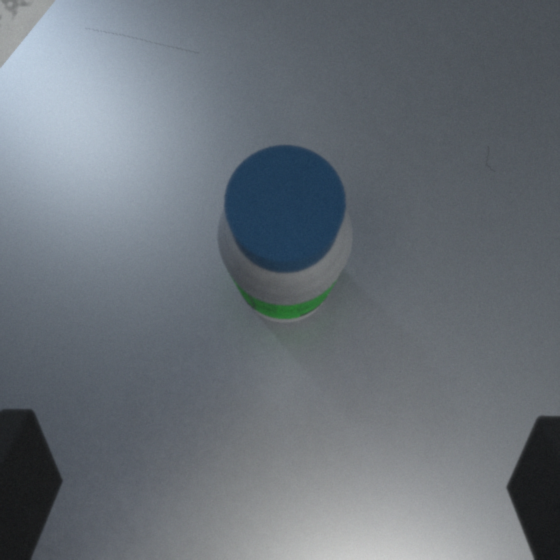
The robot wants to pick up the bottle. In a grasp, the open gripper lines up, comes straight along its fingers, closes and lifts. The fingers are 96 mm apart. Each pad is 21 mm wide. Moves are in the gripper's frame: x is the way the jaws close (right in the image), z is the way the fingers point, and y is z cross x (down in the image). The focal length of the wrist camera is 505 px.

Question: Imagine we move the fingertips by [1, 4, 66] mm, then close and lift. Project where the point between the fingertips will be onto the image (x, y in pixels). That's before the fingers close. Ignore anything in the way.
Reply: [288, 280]

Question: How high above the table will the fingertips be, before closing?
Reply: 48 mm

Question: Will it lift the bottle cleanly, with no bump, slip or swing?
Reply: Yes.

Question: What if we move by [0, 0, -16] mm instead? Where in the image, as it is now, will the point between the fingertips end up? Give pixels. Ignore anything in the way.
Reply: [283, 526]

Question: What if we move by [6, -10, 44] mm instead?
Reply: [308, 285]

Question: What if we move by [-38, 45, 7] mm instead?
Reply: [142, 529]
